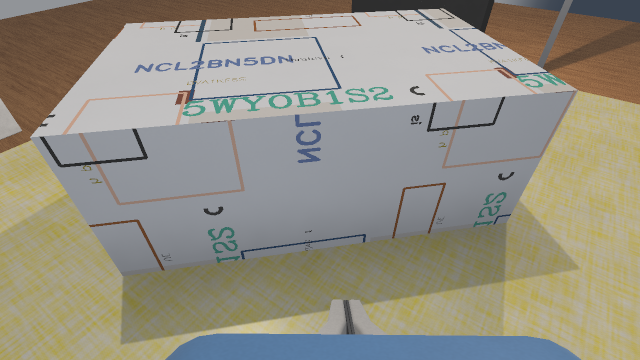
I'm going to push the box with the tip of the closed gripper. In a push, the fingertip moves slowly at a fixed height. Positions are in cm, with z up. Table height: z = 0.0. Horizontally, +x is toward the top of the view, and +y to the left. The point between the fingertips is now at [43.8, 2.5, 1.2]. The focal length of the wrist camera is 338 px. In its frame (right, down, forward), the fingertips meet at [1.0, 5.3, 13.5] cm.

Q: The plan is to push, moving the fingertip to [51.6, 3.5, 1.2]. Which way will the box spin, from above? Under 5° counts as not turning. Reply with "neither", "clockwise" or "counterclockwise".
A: neither

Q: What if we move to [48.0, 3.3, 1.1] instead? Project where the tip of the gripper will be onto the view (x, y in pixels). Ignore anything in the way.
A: [324, 232]

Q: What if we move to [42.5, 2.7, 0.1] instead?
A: [340, 358]
